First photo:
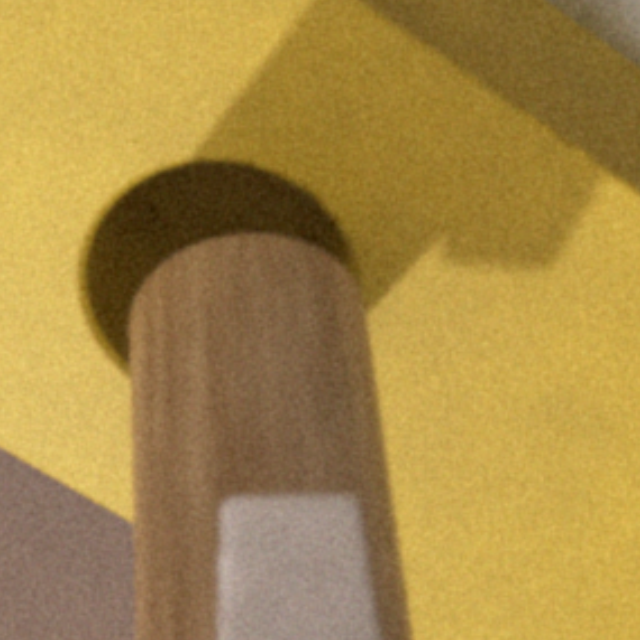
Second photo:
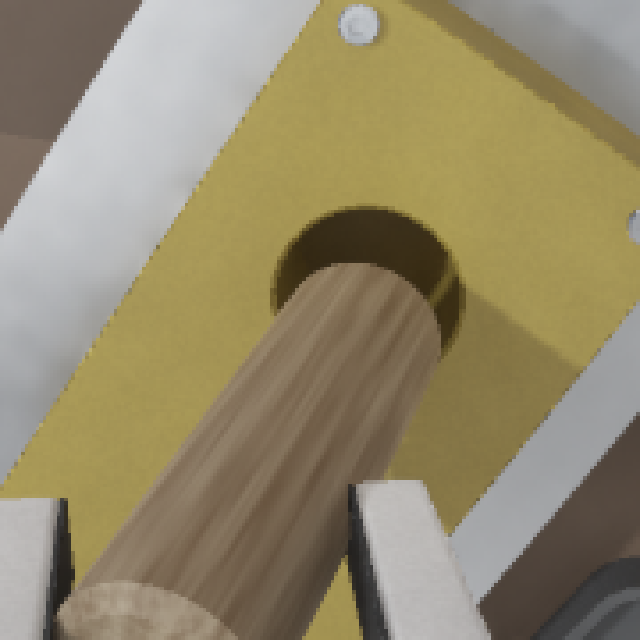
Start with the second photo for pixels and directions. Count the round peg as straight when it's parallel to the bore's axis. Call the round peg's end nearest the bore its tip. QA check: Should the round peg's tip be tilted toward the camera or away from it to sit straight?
The tip should be tilted 9° away from the camera.
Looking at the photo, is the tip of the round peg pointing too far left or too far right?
It's pointing too far right.
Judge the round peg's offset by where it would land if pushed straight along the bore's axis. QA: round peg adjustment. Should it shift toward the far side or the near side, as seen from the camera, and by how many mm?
Near side, 3 mm
